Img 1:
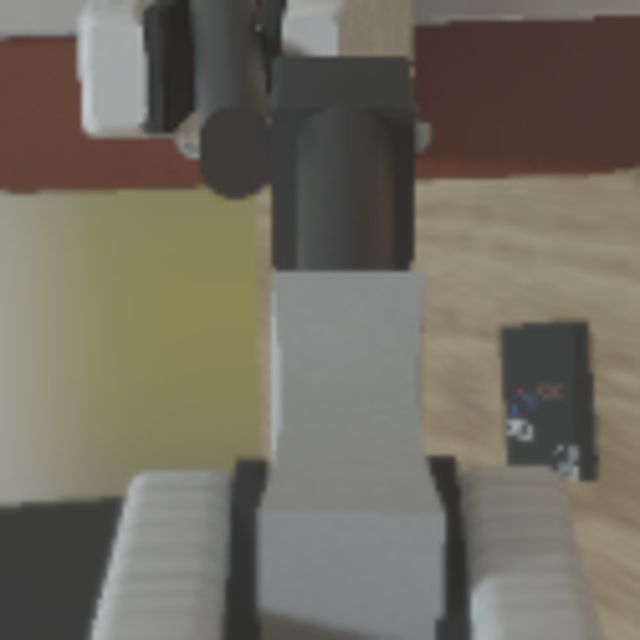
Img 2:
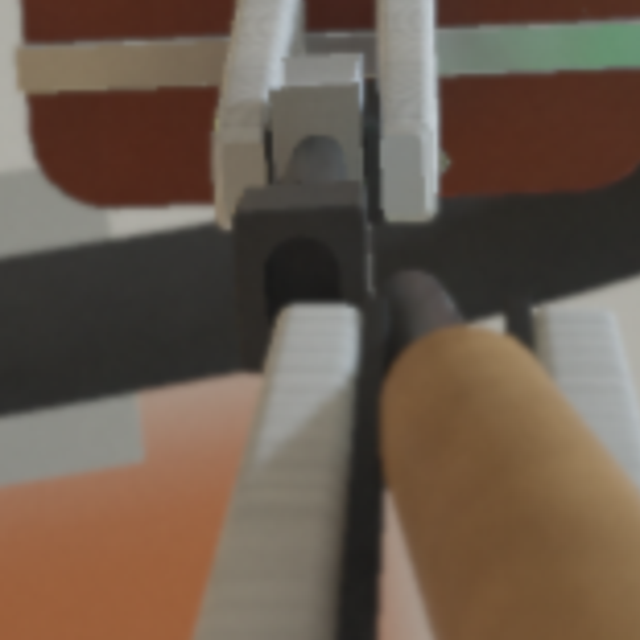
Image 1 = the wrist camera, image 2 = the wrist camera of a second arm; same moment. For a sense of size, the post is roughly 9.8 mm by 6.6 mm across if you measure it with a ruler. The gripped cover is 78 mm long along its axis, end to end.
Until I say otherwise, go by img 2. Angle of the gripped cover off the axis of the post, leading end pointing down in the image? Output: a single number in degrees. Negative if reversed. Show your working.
Leading end at [303, 290]
50 mm back along its center line: [320, 184]
If it were straight, that would be at [289, 223]
The difference has a component of 38.9 px up in the image
At about 8.43 px/mm, that's 38.9 / 8.43 = 4.6 mm
Its tail end leans asin(4.6 / 50) = 5° that way, so its leading end points down in the image
=> 5
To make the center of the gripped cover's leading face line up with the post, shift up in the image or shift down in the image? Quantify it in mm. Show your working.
Leading end at [303, 290], post at [410, 324]
Gap along the axis ≈ 2.9 mm
Pushed straight on, it lands at [304, 296]
Its miss has a component of 30.1 px up in the image
Scale that way ≈ 11.08 px/mm
Offset = 30.1 / 11.08 = 2.7 mm
=> 2.7 mm down
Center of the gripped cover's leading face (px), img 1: [342, 133]
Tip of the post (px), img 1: [236, 153]
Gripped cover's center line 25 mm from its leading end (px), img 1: [343, 264]
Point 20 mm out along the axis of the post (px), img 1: [246, 273]
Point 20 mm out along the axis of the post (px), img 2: [392, 289]
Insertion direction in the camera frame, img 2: [0.10, 0.01, -0.99]
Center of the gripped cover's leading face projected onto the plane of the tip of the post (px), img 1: [339, 118]
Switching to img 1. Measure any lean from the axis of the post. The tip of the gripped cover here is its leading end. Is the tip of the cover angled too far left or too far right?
Too far right
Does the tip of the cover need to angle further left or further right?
Further left
